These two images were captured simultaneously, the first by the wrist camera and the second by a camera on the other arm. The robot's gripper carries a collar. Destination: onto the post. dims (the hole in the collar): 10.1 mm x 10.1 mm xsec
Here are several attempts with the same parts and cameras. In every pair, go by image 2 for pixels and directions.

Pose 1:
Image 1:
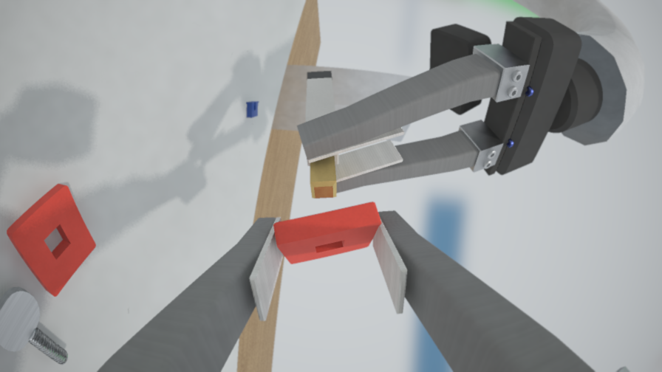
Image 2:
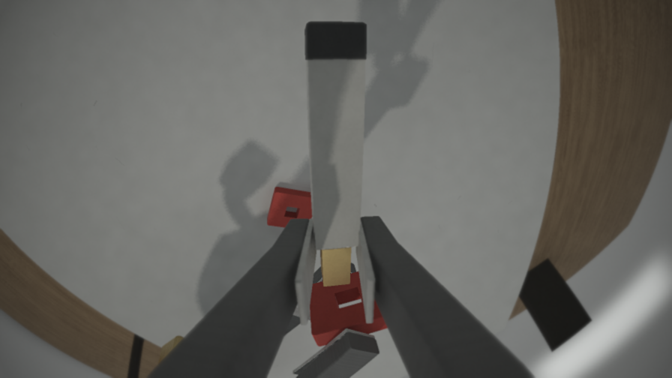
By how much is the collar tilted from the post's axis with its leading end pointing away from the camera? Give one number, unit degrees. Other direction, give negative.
8

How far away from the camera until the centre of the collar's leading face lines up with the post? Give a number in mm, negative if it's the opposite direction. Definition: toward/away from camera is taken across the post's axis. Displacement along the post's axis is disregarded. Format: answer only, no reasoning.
-0.9

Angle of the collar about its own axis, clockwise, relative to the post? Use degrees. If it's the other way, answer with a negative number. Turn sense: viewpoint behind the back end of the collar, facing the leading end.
0

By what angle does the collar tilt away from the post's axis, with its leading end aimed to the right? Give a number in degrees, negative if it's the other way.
-15

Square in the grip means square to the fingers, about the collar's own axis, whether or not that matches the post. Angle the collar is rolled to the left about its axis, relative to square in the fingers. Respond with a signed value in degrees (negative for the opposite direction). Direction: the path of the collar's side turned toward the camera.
-1
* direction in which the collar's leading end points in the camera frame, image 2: [-0.25, -0.92, -0.31]

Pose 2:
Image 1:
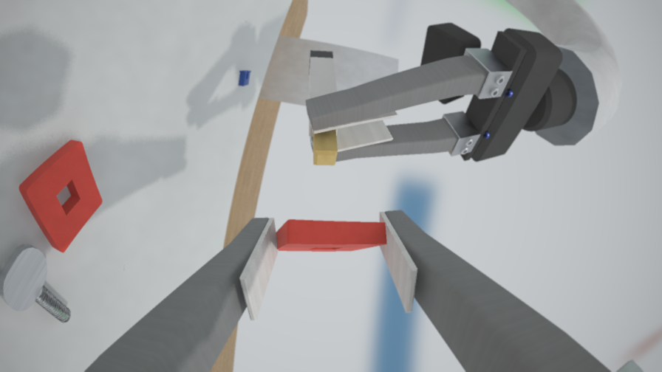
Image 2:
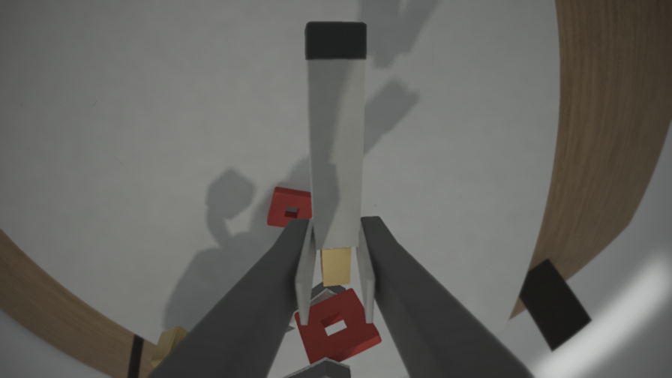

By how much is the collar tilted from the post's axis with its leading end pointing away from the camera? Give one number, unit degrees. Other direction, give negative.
-2

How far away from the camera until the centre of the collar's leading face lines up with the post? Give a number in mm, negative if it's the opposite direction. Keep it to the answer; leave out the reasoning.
-1.2

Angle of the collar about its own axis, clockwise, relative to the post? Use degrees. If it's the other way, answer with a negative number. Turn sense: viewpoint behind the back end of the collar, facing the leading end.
12

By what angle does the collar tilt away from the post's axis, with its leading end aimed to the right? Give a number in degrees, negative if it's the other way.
-16

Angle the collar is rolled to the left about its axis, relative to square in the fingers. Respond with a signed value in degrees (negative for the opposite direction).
-19
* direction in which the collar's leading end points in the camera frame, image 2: [-0.28, -0.84, -0.47]

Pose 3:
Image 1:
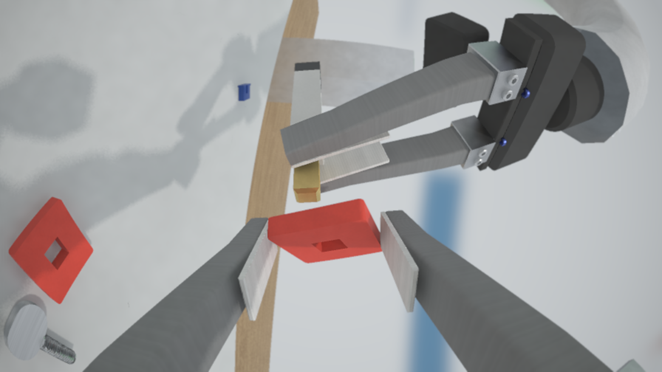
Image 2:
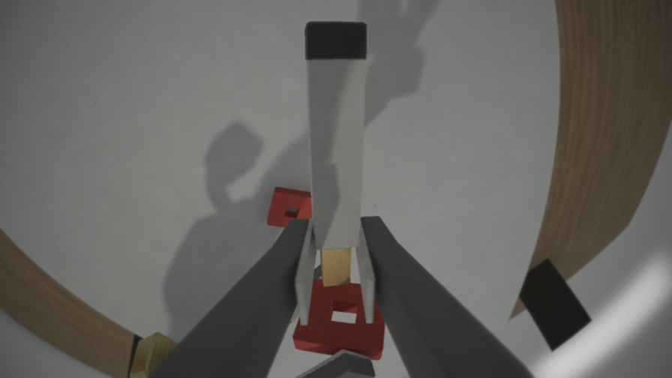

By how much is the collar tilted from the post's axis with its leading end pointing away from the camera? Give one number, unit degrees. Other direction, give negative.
0

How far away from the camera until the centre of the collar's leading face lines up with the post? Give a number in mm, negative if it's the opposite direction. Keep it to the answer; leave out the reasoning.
7.1

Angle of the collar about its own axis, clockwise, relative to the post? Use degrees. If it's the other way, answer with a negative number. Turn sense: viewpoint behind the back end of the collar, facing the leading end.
-18

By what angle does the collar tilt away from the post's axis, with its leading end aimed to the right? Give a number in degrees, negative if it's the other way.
-1

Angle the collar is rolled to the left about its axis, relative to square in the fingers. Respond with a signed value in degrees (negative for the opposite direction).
18
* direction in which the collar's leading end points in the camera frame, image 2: [-0.01, -0.89, -0.46]

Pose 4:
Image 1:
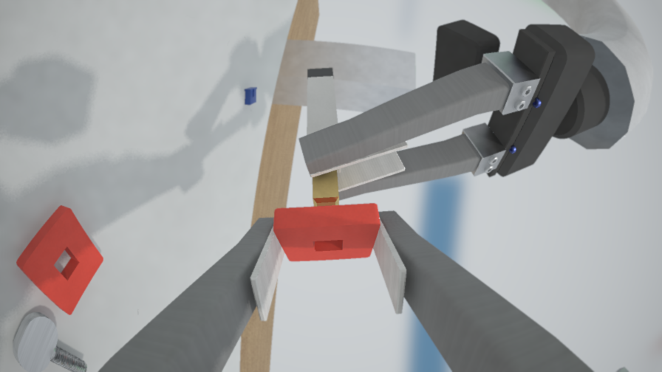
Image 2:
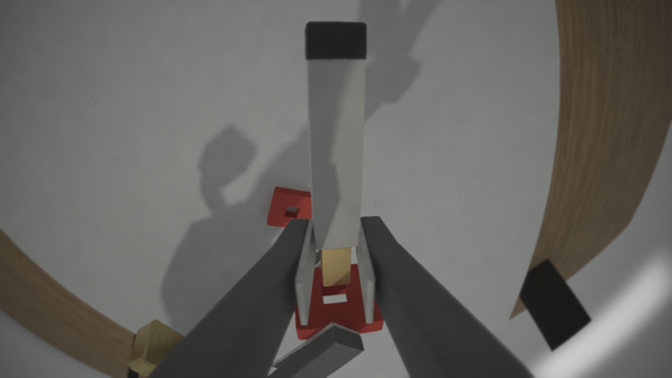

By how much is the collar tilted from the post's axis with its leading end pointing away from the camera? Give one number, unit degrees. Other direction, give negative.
0

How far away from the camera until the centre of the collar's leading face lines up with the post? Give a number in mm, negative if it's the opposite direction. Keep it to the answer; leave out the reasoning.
0.0

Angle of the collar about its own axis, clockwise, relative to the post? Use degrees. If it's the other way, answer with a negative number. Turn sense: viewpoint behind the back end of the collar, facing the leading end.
0

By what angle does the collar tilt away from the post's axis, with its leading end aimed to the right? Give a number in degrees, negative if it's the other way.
0

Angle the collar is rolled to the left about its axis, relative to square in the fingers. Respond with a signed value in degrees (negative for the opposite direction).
0
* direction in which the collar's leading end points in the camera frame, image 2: [0.00, -0.89, -0.46]

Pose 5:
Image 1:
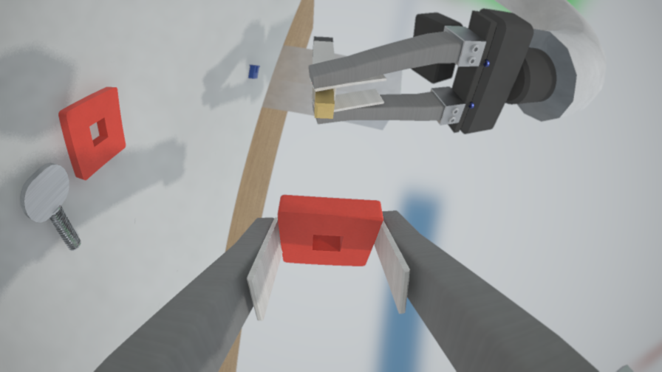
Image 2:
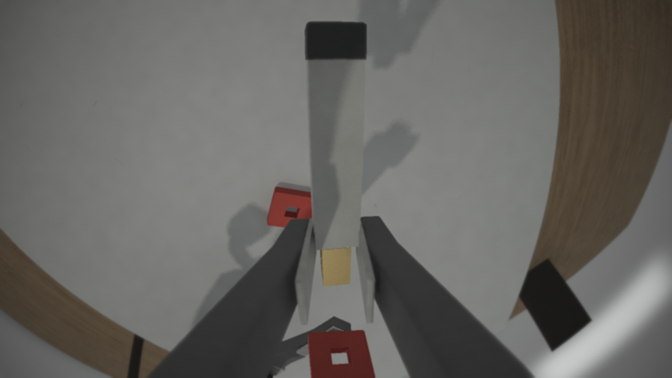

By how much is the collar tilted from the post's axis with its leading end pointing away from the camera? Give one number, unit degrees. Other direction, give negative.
-2

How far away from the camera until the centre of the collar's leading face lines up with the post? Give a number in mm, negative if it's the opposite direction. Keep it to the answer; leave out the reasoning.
-0.1

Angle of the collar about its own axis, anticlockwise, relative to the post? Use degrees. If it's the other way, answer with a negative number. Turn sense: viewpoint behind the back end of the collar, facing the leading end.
0

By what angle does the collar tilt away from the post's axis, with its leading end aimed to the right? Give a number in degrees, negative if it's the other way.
8

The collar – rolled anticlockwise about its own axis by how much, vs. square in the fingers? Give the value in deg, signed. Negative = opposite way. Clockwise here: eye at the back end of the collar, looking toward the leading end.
-7
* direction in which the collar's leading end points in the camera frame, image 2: [0.13, -0.87, -0.48]

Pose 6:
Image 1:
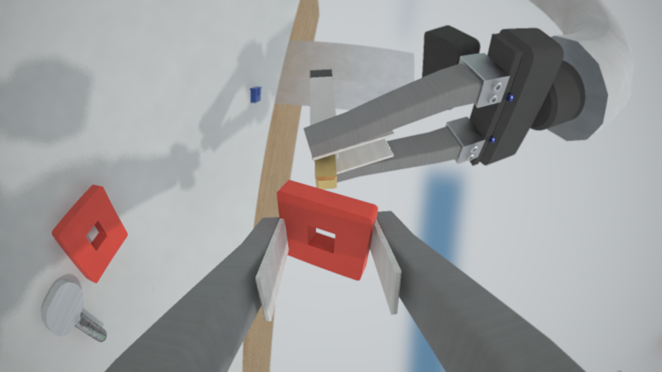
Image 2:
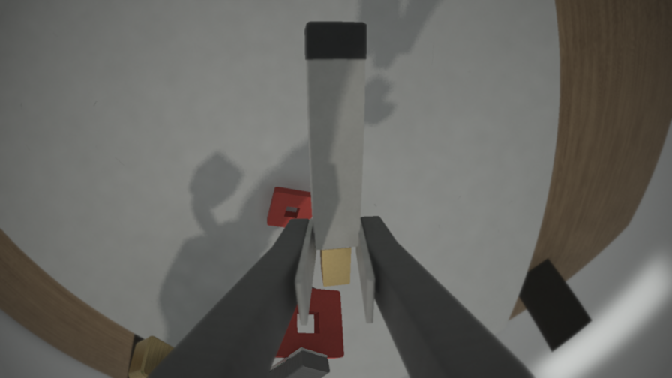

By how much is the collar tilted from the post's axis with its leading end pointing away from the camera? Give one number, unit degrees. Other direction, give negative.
-26

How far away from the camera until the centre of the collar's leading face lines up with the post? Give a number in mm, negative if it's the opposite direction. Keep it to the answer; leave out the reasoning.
0.9

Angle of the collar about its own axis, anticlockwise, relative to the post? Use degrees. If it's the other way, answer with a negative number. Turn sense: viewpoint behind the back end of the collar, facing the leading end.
0

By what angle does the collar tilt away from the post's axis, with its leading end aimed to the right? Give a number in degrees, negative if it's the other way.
21

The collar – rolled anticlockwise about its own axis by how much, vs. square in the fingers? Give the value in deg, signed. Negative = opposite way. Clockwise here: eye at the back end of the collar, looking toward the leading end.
-5
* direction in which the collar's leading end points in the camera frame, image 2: [0.39, -0.58, -0.71]
